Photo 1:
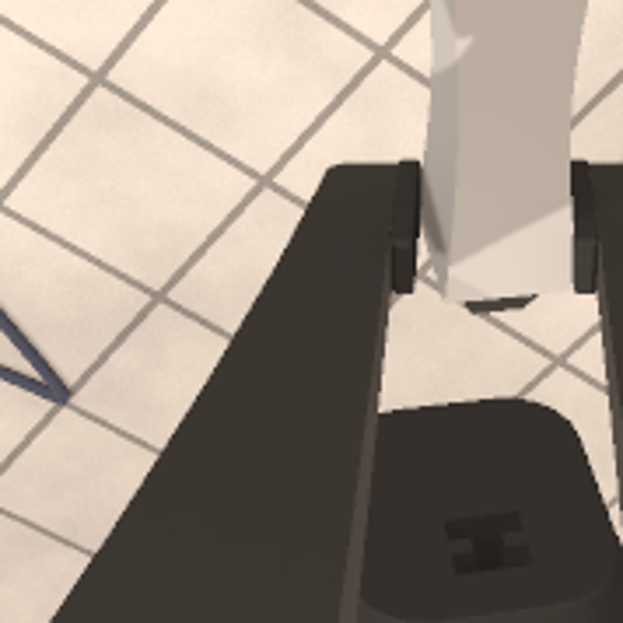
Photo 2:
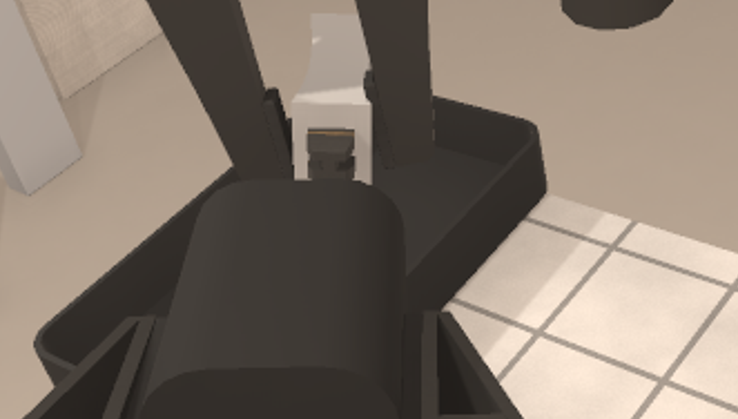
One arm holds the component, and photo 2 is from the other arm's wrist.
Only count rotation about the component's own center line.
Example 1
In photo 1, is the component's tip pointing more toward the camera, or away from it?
away
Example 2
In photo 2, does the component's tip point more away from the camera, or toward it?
toward
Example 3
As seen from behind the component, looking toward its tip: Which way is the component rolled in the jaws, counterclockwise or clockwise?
counterclockwise
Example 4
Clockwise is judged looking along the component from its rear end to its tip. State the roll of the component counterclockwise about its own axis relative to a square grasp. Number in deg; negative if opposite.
12
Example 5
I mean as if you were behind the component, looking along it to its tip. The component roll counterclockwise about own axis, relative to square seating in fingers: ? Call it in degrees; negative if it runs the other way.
12
